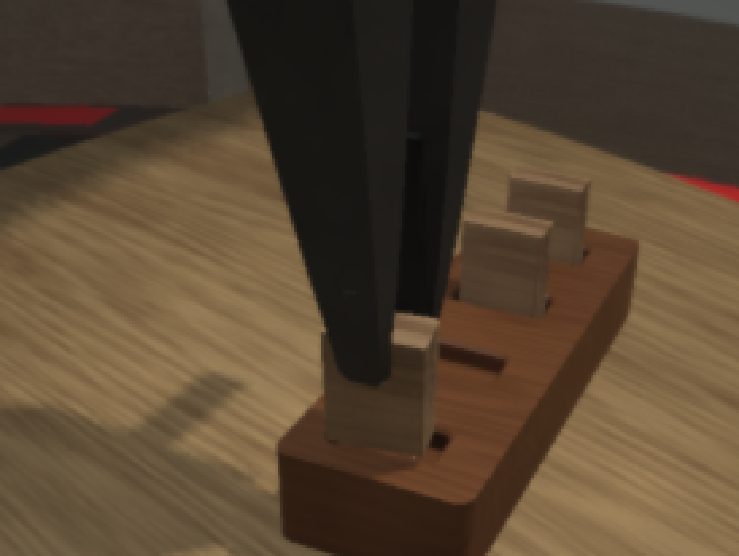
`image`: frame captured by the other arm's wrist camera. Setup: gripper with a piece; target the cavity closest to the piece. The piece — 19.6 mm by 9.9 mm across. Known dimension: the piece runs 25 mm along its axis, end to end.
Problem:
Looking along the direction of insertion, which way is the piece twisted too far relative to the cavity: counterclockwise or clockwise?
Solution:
counterclockwise
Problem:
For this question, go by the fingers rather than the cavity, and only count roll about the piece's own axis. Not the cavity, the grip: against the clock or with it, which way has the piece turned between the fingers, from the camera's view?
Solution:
against
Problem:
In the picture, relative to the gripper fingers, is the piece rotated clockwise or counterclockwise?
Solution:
It's rotated counterclockwise.
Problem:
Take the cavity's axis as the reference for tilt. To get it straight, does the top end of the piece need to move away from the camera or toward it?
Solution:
Away
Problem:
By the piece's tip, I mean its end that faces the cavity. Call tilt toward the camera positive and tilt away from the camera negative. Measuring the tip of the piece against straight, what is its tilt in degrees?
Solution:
-5°
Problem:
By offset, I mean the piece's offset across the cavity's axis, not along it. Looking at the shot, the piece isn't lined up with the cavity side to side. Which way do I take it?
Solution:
Right
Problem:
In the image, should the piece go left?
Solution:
No
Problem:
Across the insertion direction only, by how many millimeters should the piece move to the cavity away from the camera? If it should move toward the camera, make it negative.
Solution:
+3 mm
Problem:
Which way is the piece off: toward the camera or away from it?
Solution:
Toward the camera, 3 mm.
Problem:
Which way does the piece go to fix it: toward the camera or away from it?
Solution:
Away from the camera, 3 mm.
